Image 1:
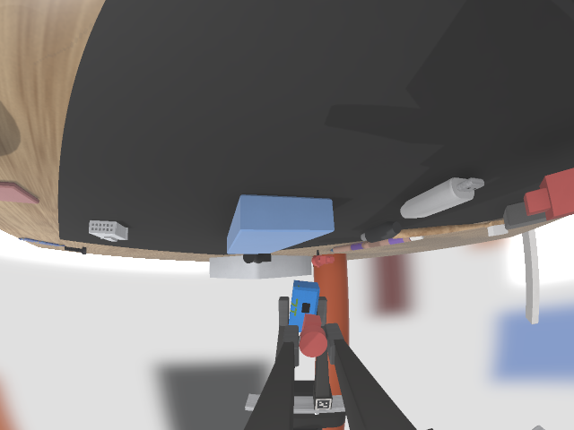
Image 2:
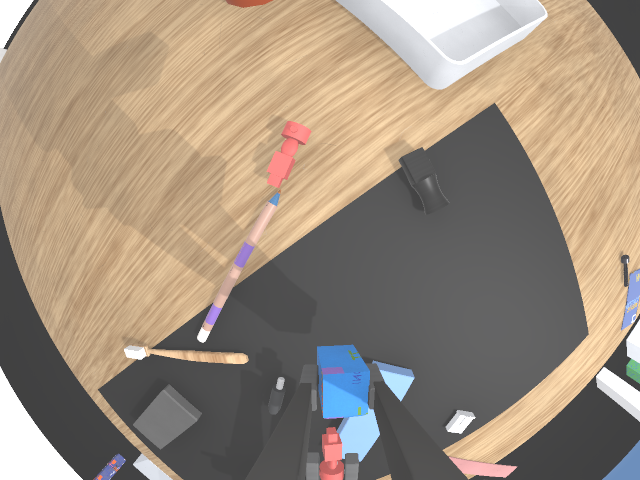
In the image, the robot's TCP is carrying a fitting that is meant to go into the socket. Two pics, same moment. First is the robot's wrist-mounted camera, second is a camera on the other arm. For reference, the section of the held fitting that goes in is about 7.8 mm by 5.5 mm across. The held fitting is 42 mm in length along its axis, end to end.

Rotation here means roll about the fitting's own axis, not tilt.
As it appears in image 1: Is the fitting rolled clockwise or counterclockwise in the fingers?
clockwise
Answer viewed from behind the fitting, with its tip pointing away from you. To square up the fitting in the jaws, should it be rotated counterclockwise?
yes
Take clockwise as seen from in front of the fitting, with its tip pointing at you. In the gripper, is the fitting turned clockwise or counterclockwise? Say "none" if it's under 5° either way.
counterclockwise
